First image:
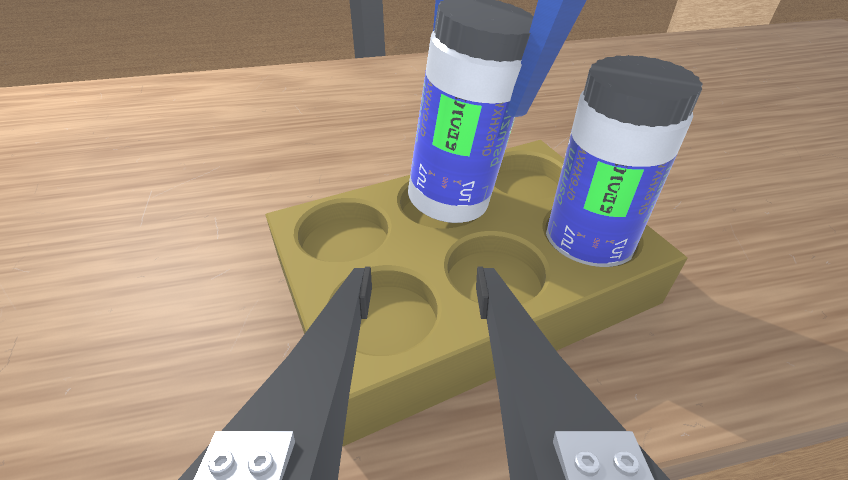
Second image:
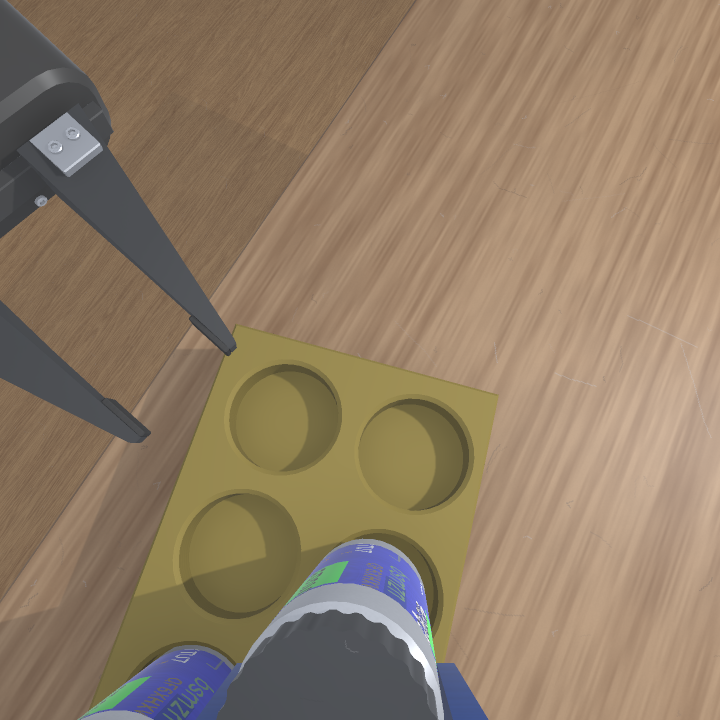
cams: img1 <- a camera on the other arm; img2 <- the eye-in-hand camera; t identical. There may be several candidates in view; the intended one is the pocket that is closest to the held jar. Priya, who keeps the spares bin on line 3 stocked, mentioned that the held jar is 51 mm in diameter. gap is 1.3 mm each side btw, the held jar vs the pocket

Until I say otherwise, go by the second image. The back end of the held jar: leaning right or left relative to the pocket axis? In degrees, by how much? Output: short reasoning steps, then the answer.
Leading end at (366, 599)
50 mm back along its center line: (355, 642)
If it were straight, that would be at (370, 627)
The difference has a component of 14.9 px left
At about 3.0 px/mm, that's 14.9 / 3.0 = 5.0 mm
Its back end leans asin(5.0 / 50) = 6° that way, so its leading end points right
=> left, 6°

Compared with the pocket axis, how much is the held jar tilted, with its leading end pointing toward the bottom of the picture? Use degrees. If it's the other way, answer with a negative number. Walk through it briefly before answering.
Leading end at (366, 599)
50 mm back along its center line: (355, 642)
If it were straight, that would be at (370, 627)
The difference has a component of 16.0 px toward the bottom of the picture
At about 3.35 px/mm, that's 16.0 / 3.35 = 4.8 mm
Its back end leans asin(4.8 / 50) = 6° that way, so its leading end points toward the top of the picture
=> -6
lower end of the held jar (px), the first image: (447, 197)
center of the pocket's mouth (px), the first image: (441, 198)
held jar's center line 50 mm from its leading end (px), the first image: (463, 127)
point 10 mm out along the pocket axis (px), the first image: (442, 185)
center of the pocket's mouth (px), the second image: (378, 597)
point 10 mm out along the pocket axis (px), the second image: (379, 601)
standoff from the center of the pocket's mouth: 3.7 mm
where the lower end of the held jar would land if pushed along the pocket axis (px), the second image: (366, 597)
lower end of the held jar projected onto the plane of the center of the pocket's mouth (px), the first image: (447, 202)
